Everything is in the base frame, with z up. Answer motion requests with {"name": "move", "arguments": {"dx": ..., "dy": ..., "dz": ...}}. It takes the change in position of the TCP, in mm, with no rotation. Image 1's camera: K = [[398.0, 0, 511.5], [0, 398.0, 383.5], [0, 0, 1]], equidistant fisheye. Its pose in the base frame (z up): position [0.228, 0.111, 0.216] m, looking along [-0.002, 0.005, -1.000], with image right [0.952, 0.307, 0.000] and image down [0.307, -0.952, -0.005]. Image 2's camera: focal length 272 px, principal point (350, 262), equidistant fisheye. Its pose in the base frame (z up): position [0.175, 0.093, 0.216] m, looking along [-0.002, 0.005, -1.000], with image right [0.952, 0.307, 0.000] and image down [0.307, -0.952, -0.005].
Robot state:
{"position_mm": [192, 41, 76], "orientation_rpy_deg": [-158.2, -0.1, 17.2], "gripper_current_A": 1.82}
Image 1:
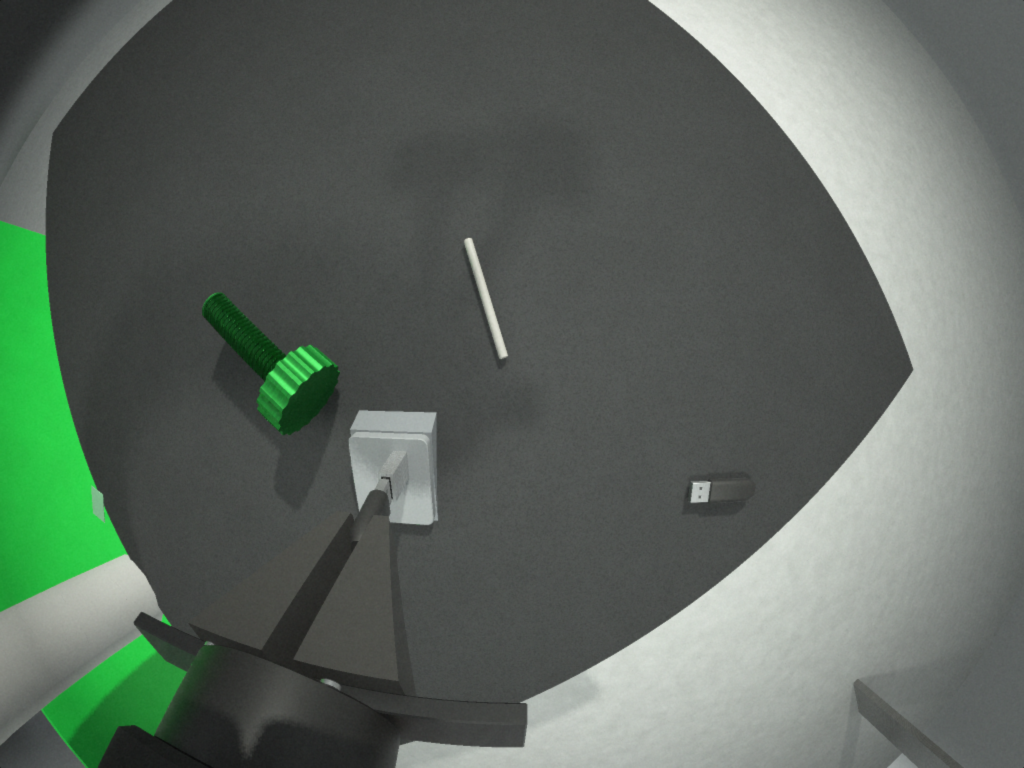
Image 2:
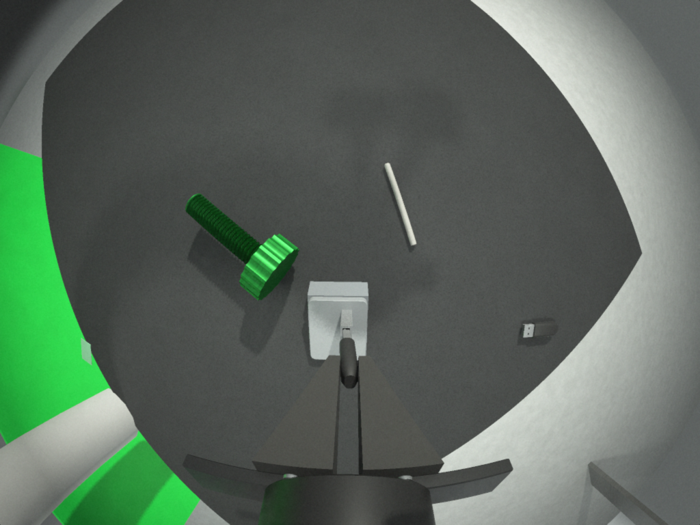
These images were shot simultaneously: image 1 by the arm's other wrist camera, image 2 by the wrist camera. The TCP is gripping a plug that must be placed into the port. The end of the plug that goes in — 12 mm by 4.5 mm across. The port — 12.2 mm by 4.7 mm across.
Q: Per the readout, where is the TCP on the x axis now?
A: 192 mm
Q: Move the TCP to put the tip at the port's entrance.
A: {"name": "move", "arguments": {"dx": 0, "dy": 0, "dz": -2}}
